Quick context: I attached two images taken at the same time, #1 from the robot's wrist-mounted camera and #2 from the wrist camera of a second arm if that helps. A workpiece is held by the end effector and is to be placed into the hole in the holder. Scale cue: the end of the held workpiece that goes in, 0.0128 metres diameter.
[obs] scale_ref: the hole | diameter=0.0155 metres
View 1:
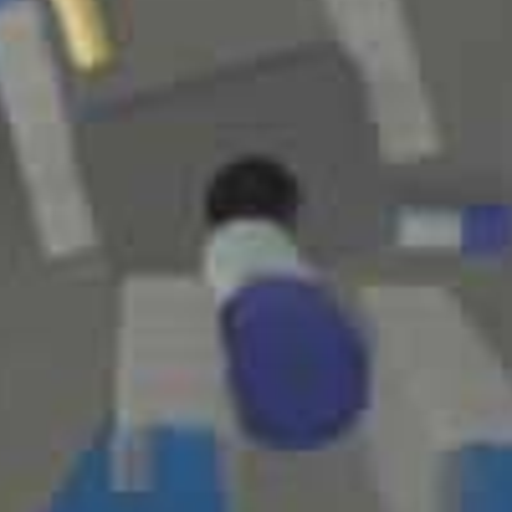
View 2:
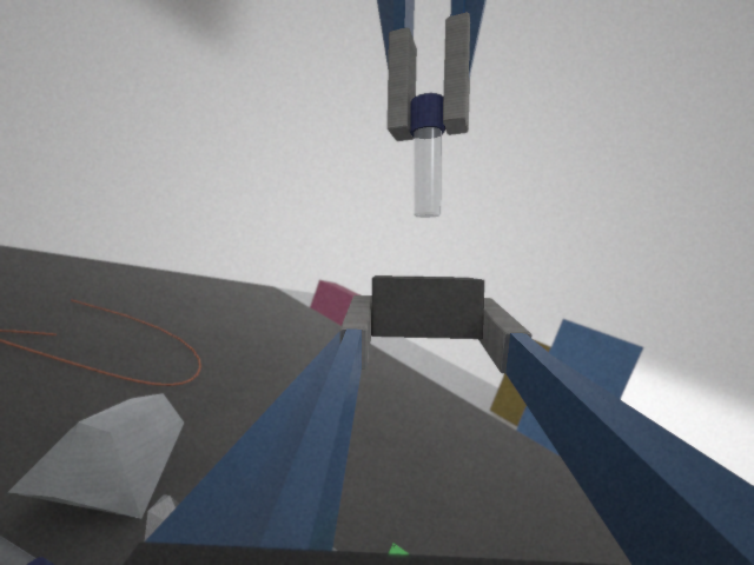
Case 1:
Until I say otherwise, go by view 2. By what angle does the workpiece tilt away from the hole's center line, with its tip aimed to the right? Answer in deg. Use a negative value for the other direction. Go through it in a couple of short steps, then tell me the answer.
Tip at [427, 216]
50 mm back along its center line: [427, 106]
If it were straight, that would be at [430, 108]
The difference has a component of 2.4 px to the left
At about 2.18 px/mm, that's 2.4 / 2.18 = 1.1 mm
Its back end leans asin(1.1 / 50) = 1° that way, so its tip points to the right
Final answer: +1
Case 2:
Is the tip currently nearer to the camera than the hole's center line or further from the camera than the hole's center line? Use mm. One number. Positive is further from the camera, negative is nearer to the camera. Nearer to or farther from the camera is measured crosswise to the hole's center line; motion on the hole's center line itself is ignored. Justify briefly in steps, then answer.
View 2: tip at [427, 216], hole at [419, 277]
View 1: tip at [249, 262], hole at [252, 204]
Let g be the gap along the axis, d the offset away from view 2's camera, and s the offset to the right in view 2
s ≈ 3.0 mm
In view 2 it looks 29.1 mm out along the axis: 1.0 g + 0.03 d = 29.1
In view 1 it looks 7.6 mm out along the axis: 0.24 g + 0.96 d - 0.16 s = 7.6
Solving: g = 29.1 mm, d = 1.2 mm
Final answer: +1.2
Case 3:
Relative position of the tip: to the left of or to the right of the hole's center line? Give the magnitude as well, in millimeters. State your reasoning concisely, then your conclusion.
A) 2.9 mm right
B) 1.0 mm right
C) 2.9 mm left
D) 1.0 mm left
Tip at [427, 216], hole at [419, 277]
Gap along the axis ≈ 29.1 mm
Pushed straight in, it lands at [425, 277]
Its miss has a component of 6.2 px to the right
Scale that way ≈ 2.11 px/mm
Offset = 6.2 / 2.11 = 2.9 mm
Final answer: A
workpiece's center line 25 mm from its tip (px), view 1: [267, 309]
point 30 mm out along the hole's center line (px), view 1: [269, 251]
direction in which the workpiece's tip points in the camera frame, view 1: [0.05, -0.19, 0.98]
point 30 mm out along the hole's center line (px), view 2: [421, 213]
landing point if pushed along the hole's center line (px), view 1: [235, 214]
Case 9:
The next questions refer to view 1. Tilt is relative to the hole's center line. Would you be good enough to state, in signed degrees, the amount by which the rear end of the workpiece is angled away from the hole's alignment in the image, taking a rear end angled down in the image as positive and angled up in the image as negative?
-2°
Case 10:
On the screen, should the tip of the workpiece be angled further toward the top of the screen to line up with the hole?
Yes
